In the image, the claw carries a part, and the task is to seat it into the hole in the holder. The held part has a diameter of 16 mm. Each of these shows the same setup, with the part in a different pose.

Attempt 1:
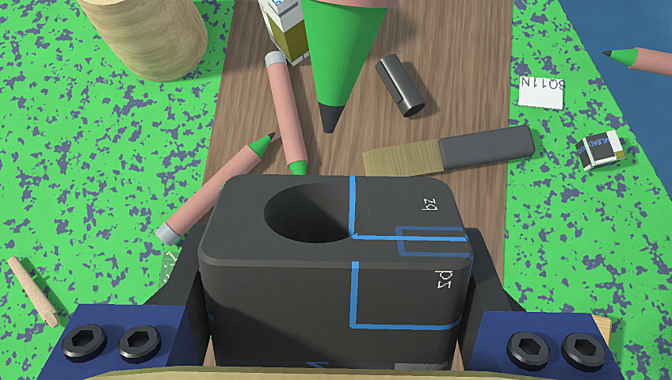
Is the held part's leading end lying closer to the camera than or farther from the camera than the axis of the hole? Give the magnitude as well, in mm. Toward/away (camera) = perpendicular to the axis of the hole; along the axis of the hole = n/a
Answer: 0.8 mm farther
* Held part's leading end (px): (328, 131)
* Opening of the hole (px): (317, 210)
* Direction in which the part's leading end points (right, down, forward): [-0.12, 0.87, 0.48]

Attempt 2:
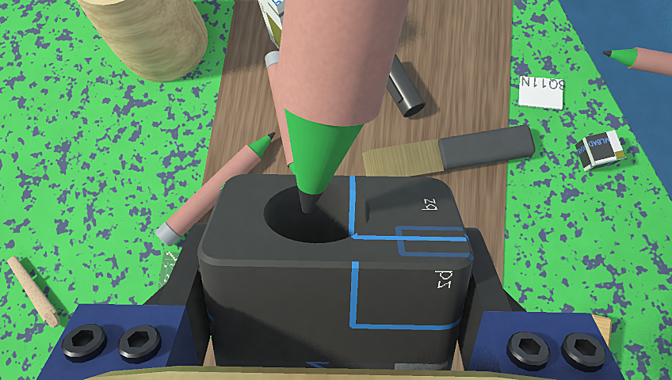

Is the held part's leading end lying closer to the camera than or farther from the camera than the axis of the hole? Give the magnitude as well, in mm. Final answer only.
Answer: 4.1 mm closer
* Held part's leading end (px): (306, 210)
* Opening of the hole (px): (317, 210)
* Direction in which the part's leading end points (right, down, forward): [-0.18, 0.79, 0.59]

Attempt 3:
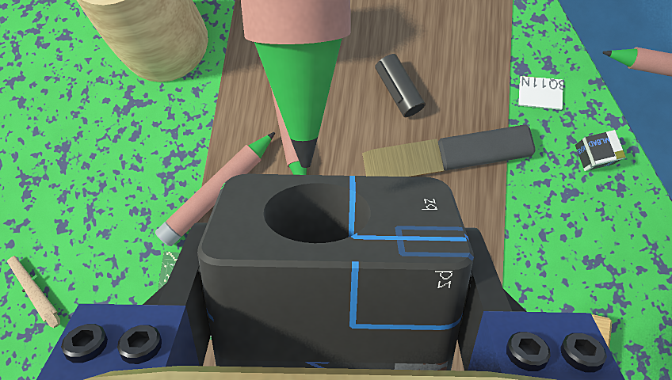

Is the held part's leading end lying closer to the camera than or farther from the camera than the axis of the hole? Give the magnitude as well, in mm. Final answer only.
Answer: 1.9 mm closer
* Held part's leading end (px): (305, 165)
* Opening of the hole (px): (317, 210)
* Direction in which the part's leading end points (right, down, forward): [0.03, 0.89, 0.45]

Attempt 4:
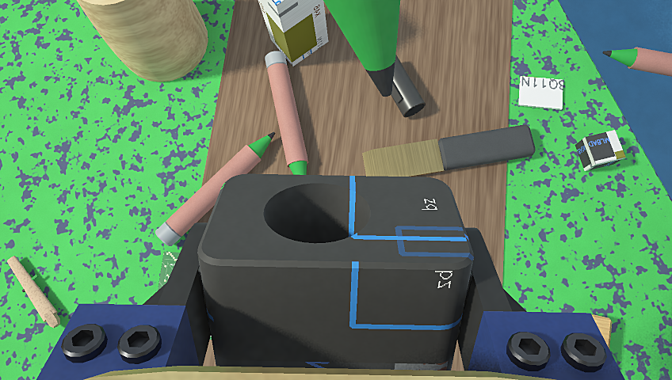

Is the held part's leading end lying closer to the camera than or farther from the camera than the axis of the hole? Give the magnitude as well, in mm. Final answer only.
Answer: 2.4 mm closer
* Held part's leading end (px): (386, 93)
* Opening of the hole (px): (317, 210)
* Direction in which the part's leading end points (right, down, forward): [0.26, 0.74, 0.62]

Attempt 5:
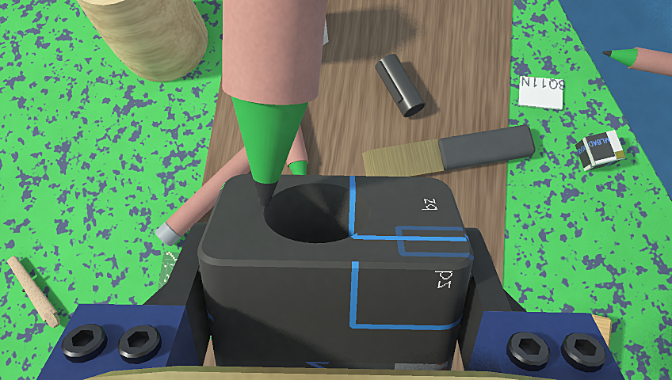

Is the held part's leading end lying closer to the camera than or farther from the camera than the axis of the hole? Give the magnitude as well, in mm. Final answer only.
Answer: 2.5 mm farther
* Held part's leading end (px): (264, 204)
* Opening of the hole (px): (317, 210)
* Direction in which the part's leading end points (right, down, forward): [-0.11, 0.89, 0.44]

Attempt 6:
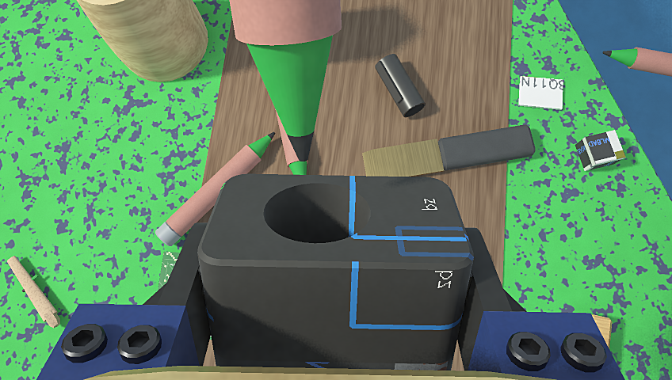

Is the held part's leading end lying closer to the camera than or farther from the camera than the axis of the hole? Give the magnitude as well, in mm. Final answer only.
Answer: 0.4 mm closer
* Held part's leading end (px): (303, 159)
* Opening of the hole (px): (317, 210)
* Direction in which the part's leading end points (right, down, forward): [0.07, 0.86, 0.51]

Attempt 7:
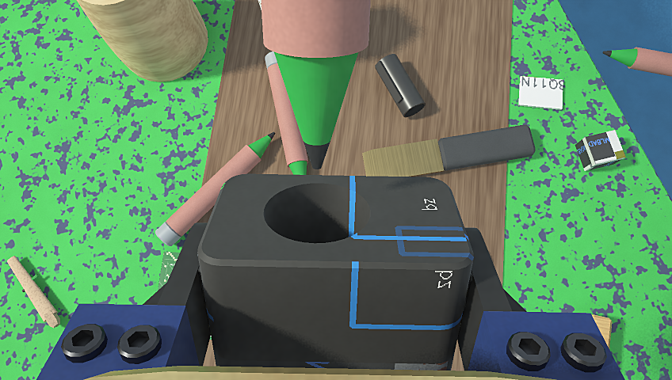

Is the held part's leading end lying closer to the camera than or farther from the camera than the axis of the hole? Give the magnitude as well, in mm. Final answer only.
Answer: 0.0 mm
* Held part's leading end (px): (317, 167)
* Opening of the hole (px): (317, 210)
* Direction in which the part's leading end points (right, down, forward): [-0.01, 0.85, 0.52]

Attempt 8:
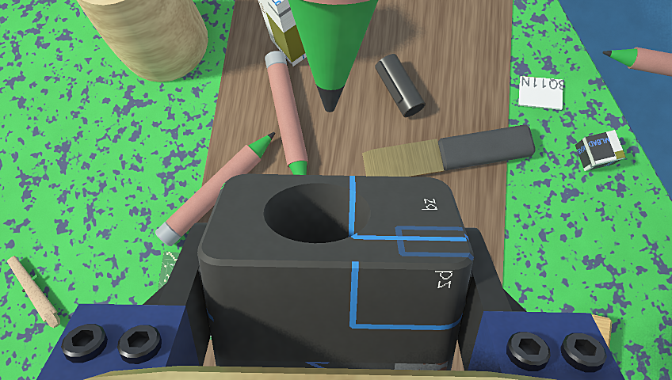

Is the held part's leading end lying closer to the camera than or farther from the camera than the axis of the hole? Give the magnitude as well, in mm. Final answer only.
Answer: 1.4 mm closer
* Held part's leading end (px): (329, 109)
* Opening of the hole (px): (317, 210)
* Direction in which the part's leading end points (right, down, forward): [-0.03, 0.68, 0.73]
